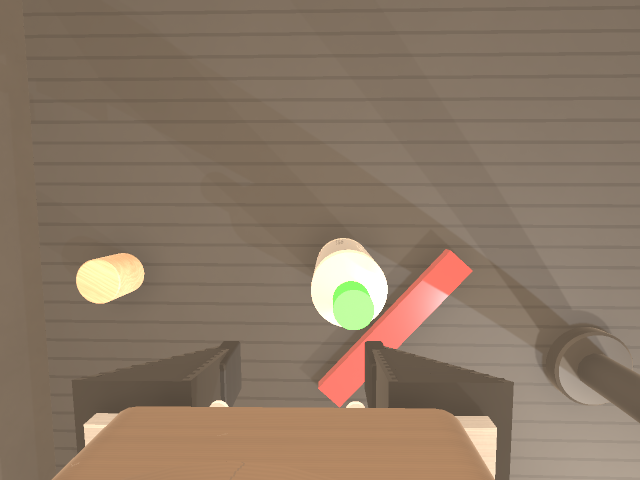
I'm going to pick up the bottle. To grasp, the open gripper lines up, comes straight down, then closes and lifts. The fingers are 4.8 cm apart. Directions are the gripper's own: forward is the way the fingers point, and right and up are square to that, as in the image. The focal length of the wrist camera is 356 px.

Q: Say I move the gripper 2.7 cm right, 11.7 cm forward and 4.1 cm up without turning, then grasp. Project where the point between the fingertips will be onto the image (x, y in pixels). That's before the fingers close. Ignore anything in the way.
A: (352, 235)

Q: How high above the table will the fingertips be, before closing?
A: 17.6 cm

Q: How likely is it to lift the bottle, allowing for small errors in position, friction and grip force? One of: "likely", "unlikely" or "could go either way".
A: unlikely

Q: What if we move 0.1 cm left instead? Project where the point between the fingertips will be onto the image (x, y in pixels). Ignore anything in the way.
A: (299, 365)

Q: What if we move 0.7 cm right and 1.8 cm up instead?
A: (320, 320)

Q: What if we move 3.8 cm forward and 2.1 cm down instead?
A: (308, 371)
